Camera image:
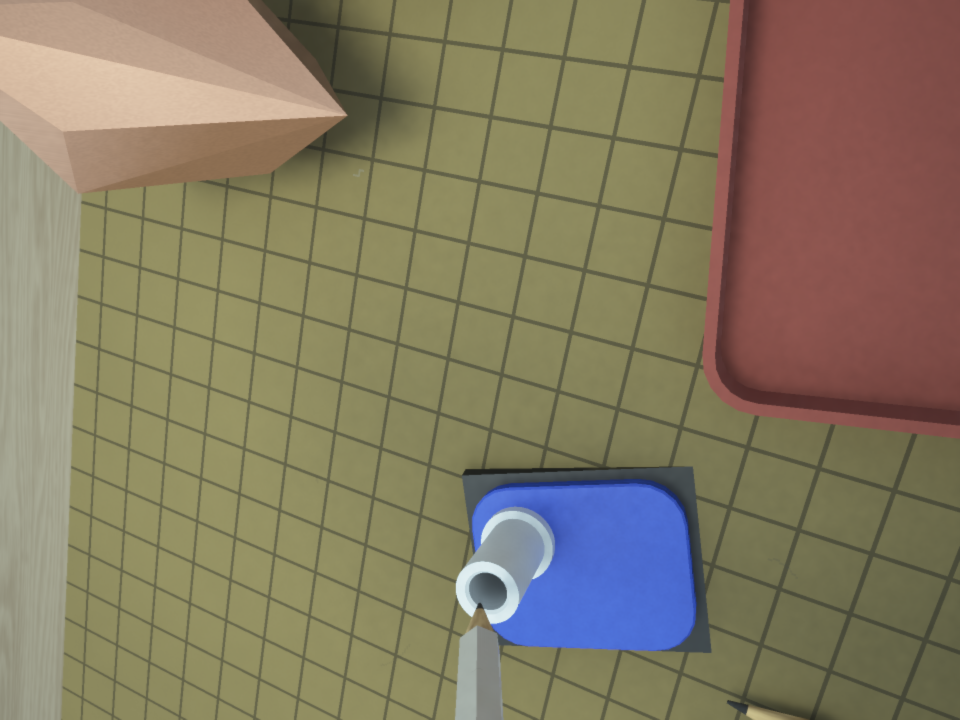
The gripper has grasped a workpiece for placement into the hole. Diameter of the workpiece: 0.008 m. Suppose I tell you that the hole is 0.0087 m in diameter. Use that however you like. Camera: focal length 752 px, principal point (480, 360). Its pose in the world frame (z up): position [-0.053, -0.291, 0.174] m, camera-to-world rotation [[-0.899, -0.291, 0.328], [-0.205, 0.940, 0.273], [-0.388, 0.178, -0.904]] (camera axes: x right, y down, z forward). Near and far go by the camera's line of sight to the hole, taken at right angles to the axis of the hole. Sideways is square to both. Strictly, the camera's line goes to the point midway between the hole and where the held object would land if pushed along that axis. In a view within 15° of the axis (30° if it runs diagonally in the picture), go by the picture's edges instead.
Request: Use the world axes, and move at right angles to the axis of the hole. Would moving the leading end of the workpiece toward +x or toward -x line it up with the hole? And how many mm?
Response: 0.0 mm
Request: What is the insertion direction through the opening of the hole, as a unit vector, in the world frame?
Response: [0.09, 0.03, -1.00]
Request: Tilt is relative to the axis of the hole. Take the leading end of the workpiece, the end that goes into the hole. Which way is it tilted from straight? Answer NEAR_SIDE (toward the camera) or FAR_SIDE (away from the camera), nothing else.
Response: FAR_SIDE
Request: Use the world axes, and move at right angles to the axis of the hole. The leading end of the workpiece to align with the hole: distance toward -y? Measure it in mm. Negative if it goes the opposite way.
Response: 0.2
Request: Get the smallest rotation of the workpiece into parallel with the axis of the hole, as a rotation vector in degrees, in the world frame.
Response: [-9, 16, 0]
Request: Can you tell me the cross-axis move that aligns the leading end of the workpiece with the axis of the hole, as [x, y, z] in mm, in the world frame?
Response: [0.0, -0.2, 0.0]
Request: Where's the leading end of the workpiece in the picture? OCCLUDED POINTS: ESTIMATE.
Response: (479, 604)
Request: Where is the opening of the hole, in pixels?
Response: (486, 592)
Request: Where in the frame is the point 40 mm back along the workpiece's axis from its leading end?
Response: (479, 710)
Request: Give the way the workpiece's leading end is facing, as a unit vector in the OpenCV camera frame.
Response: [0.00, -0.09, 1.00]
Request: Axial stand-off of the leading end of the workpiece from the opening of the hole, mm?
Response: 5.0 mm
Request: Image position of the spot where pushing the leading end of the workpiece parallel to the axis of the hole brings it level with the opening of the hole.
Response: (486, 593)
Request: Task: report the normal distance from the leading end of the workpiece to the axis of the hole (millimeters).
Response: 0.2 mm
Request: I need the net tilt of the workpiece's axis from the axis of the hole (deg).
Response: 18 degrees
